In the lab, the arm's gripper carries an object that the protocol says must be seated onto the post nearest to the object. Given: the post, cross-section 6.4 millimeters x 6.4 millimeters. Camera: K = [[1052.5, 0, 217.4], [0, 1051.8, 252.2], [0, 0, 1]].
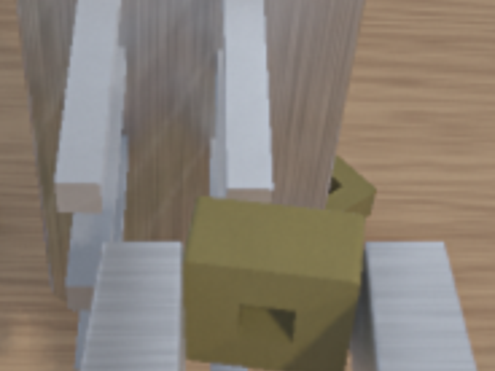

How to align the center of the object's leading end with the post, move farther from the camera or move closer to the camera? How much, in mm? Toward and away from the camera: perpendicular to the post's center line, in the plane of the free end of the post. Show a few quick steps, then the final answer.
Leading end at (276, 256), post at (248, 203)
Gap along the axis ≈ 11.6 mm
Pushed straight on, it lands at (273, 192)
Its miss has a component of 9.6 px closer to the camera
Scale that way ≈ 4.7 px/mm
Offset = 9.6 / 4.7 = 2.0 mm
Final answer: Farther, 2.0 mm

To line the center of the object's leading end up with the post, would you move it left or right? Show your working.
Leading end at (276, 256), post at (248, 203)
Gap along the axis ≈ 11.6 mm
Pushed straight on, it lands at (273, 192)
Its miss has a component of 25.7 px right
Scale that way ≈ 7.06 px/mm
Offset = 25.7 / 7.06 = 3.6 mm
Final answer: Left

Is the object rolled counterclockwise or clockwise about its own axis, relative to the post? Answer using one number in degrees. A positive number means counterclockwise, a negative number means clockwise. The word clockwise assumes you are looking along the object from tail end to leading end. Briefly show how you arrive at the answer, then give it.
Across its leading end, its midline runs from (196, 247) to (357, 266)
Matched to the post, that would run from (196, 244) to (357, 269)
So it's rolled about 3° counterclockwise
Final answer: 3
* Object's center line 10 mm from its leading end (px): (267, 316)
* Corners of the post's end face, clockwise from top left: (227, 187), (272, 188), (268, 218), (224, 217)
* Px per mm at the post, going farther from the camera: 4.6
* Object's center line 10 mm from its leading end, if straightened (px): (279, 317)
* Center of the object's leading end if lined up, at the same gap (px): (250, 267)
